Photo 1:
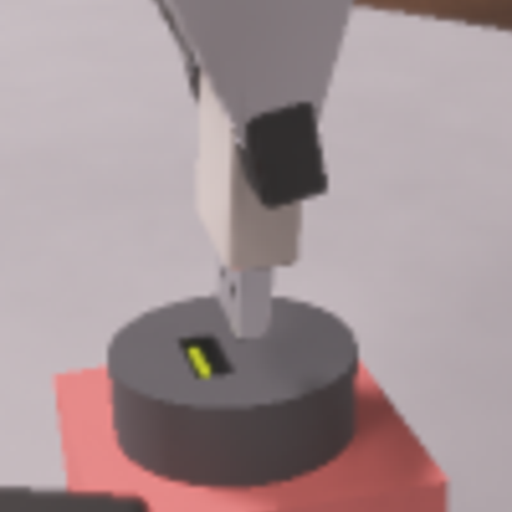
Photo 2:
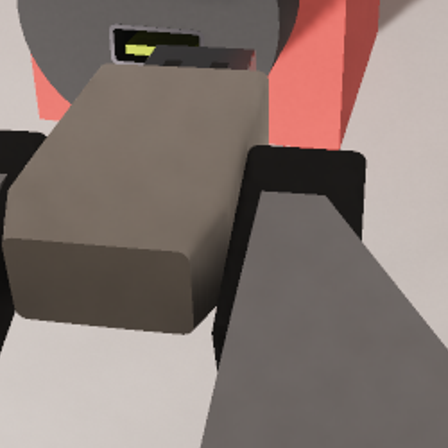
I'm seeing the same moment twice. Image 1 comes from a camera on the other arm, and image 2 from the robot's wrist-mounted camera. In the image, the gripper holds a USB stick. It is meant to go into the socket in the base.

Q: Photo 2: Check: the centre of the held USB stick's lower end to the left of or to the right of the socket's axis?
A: right

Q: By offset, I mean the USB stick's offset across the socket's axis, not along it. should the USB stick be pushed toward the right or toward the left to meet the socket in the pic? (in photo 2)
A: toward the left

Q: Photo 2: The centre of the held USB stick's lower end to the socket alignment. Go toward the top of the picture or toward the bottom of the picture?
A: down

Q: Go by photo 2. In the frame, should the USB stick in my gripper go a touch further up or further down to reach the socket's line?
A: down

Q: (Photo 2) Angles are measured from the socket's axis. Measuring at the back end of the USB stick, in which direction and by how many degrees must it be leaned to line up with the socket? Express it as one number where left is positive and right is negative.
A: +6°

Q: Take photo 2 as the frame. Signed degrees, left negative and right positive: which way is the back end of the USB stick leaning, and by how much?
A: +6°

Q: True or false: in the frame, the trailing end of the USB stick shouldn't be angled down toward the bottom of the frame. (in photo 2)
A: False

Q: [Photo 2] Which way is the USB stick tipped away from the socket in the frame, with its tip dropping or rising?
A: dropping
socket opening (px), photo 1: [205, 355]
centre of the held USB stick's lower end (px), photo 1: [242, 316]
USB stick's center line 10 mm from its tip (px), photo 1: [245, 251]
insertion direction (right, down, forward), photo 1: [0.03, 0.80, 0.60]
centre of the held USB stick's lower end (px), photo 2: [206, 64]
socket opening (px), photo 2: [156, 47]
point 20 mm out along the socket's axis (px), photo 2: [97, 117]
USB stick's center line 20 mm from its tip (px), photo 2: [166, 141]
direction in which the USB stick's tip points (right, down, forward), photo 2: [0.03, -0.51, 0.86]
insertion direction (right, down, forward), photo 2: [0.13, -0.53, 0.83]
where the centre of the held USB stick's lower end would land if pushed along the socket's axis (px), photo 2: [230, 30]
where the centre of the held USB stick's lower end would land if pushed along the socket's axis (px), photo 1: [245, 384]
